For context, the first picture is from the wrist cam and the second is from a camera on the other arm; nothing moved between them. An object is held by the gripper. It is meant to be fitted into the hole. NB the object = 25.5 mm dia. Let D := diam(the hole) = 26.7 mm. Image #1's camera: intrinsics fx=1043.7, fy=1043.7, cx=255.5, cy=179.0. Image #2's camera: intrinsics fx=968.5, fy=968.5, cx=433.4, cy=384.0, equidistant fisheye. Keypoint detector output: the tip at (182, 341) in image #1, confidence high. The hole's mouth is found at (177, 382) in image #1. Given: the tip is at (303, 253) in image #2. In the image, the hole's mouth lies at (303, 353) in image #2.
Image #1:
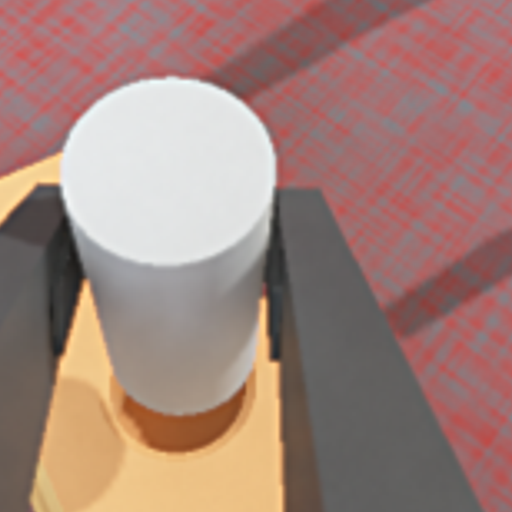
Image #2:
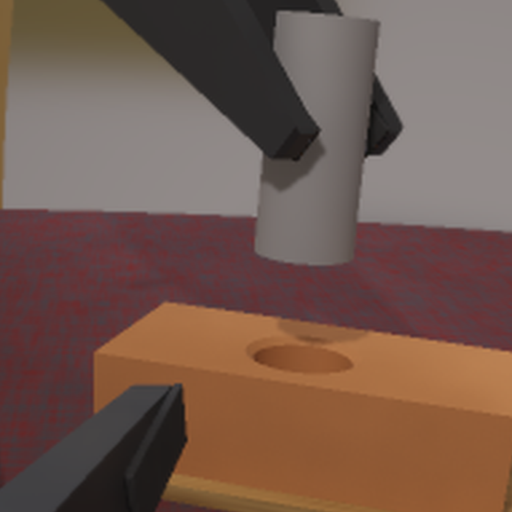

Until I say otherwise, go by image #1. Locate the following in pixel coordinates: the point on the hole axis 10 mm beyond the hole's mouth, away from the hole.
(175, 365)
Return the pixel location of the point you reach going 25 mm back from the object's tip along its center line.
(177, 283)
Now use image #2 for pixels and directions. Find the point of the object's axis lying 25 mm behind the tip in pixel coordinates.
(313, 156)
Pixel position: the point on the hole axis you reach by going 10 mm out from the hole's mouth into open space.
(306, 317)
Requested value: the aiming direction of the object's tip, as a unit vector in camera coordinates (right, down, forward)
[-0.12, 0.94, 0.33]
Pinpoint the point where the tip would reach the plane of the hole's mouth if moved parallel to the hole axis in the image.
(295, 353)
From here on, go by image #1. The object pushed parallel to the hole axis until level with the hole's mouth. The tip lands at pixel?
(186, 389)
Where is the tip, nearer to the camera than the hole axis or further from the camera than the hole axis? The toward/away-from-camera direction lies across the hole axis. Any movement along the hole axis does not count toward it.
nearer
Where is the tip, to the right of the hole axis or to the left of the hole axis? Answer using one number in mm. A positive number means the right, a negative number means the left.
+2
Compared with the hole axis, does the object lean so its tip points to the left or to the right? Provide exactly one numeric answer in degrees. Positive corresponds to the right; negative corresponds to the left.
0
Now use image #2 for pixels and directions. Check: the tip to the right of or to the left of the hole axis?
left
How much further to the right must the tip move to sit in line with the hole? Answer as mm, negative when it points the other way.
+2
